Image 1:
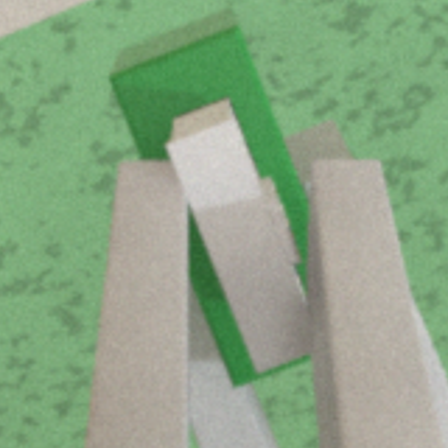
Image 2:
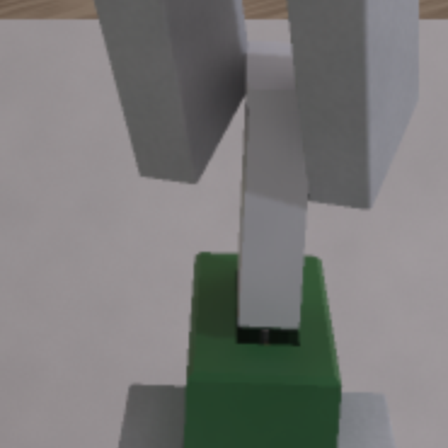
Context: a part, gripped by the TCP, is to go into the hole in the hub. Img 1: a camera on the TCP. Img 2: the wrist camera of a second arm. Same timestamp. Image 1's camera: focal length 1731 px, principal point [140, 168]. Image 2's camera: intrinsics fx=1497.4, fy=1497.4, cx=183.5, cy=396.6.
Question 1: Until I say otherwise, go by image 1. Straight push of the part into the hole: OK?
Yes. It's lined up and straight, so guide it straight in.
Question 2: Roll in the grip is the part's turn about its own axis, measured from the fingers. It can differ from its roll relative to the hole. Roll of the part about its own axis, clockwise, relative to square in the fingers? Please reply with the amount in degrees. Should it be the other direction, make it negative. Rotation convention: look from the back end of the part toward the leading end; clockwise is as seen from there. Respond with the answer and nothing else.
-21
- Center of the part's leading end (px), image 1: [238, 203]
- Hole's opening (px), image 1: [238, 202]
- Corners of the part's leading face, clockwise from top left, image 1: [173, 119], [227, 98], [301, 286], [248, 306]
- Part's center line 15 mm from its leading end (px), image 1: [241, 226]
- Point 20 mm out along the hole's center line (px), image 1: [242, 233]
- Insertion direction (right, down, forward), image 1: [0.03, -0.15, 0.99]
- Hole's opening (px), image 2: [265, 305]
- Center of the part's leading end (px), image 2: [266, 291]
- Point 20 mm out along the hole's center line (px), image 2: [274, 140]
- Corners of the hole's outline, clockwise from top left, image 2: [235, 270], [292, 272], [300, 345], [236, 343]
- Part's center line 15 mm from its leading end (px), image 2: [273, 168]
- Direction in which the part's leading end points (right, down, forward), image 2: [-0.03, 0.91, 0.41]
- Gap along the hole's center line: 2 mm
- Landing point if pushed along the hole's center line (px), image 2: [265, 305]
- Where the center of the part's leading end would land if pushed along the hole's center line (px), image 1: [237, 200]
